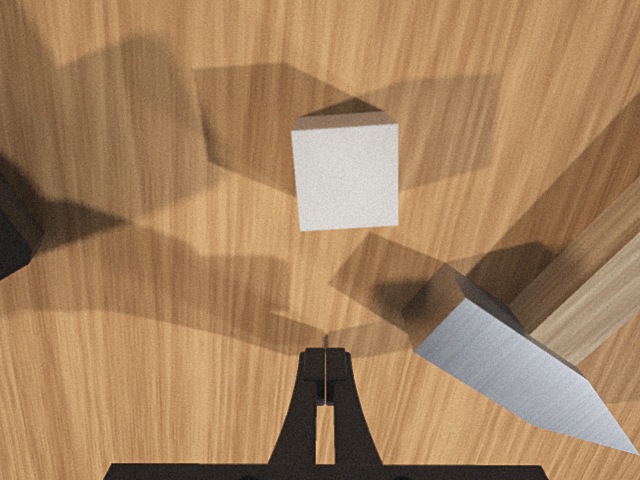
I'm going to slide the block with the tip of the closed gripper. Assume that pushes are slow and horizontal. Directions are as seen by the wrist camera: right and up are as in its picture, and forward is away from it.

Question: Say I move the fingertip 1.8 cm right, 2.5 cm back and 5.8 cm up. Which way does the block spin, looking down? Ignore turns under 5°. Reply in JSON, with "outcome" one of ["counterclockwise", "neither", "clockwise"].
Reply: {"outcome": "counterclockwise"}

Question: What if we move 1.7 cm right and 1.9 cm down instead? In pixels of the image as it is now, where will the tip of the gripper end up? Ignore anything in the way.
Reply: (375, 416)

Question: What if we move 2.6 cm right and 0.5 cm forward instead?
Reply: (397, 356)

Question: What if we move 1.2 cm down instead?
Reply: (325, 394)
